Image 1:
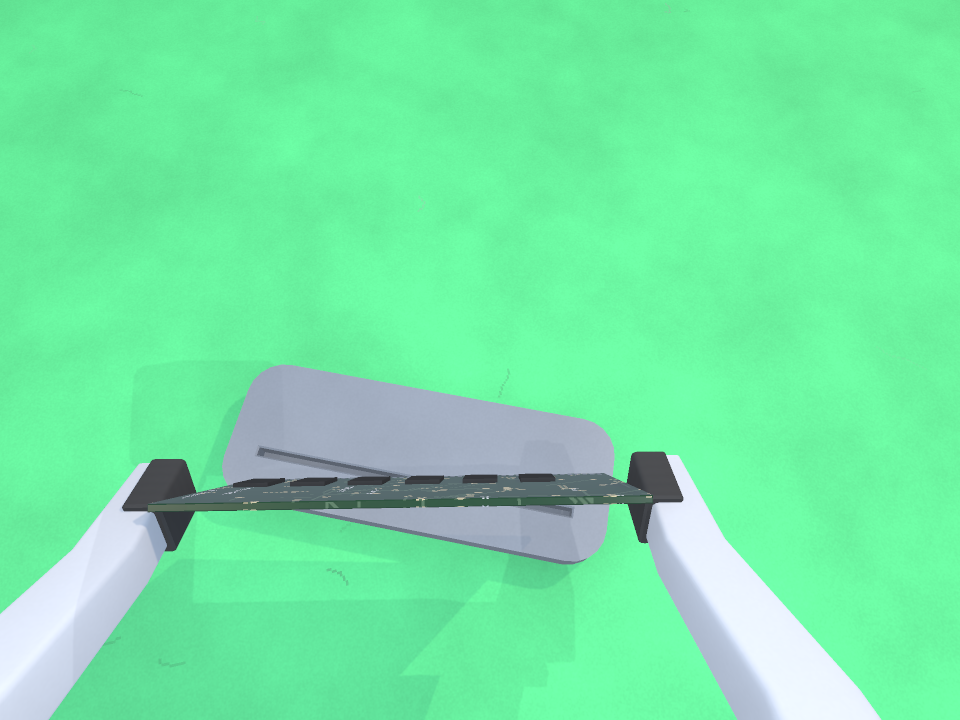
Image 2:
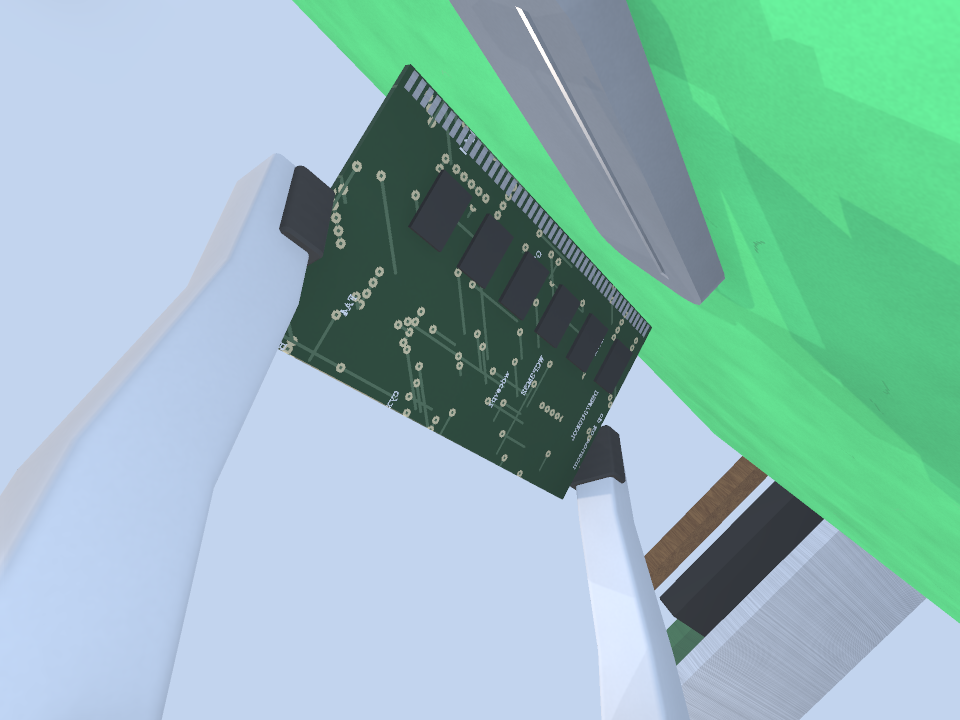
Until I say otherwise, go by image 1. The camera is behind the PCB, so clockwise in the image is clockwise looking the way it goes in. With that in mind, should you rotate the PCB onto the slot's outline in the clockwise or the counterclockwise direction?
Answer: Rotate it in the clockwise direction.
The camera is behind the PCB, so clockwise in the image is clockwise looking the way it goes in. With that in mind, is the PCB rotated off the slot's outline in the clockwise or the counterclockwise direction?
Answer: It's rotated off in the counterclockwise direction.
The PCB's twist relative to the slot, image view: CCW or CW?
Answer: CCW
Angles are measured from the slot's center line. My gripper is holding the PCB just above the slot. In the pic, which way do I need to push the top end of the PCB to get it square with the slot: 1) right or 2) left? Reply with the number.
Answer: 1
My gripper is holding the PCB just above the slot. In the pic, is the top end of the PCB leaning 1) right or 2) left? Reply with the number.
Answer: 2
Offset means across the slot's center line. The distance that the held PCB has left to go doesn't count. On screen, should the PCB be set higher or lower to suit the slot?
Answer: higher
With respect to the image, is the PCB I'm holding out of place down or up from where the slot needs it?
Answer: down
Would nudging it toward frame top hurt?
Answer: No
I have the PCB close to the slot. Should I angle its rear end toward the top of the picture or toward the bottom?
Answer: Top
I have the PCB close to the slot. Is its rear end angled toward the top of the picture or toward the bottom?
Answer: Bottom
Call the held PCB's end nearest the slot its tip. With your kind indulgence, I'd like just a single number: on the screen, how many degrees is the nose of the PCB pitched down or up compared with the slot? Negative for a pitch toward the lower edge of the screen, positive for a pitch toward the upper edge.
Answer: +18°
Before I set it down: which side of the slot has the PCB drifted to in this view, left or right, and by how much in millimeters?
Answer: Right, 6 millimeters
